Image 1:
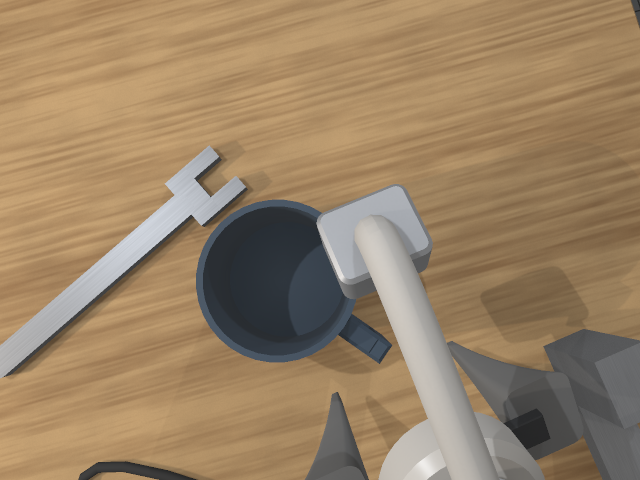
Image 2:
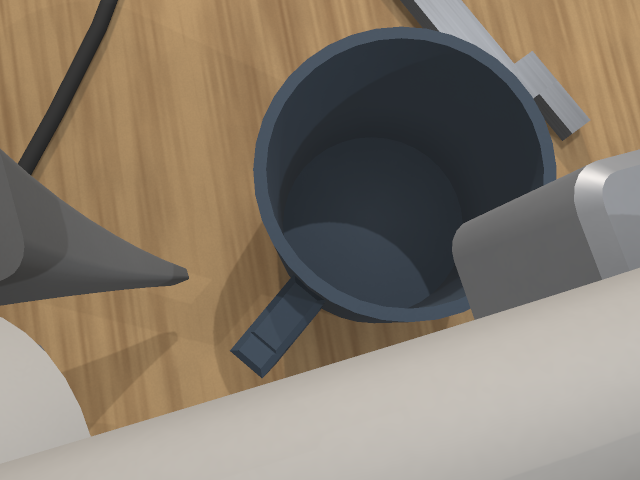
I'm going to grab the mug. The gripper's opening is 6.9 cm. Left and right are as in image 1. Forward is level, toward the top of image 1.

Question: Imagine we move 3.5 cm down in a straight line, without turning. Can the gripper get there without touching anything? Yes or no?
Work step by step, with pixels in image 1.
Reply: Path of the gripper's tip: (393, 372) to (386, 362)
Height above the table: 4.2 cm to 0.7 cm
Nothing is in the way.
Answer: Yes
